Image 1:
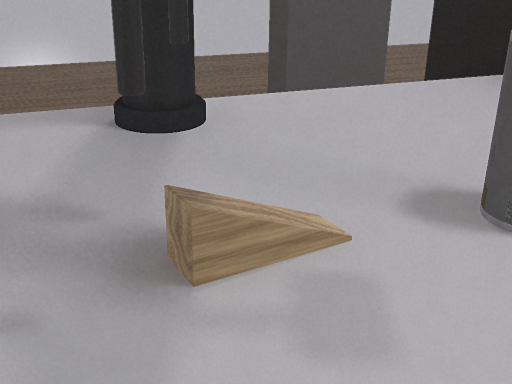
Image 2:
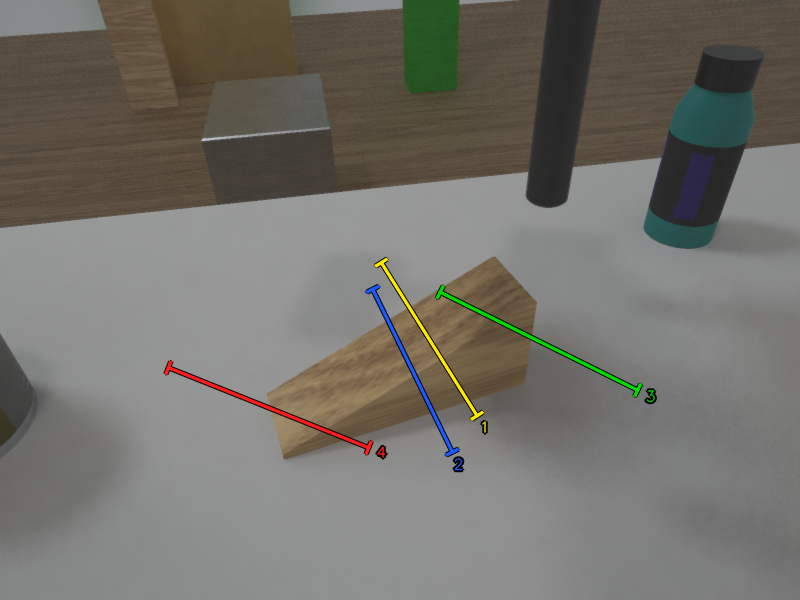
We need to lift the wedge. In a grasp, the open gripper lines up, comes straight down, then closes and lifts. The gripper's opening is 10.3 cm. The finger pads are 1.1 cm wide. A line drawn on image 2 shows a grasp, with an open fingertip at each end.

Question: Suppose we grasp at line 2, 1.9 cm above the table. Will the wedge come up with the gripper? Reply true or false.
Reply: true
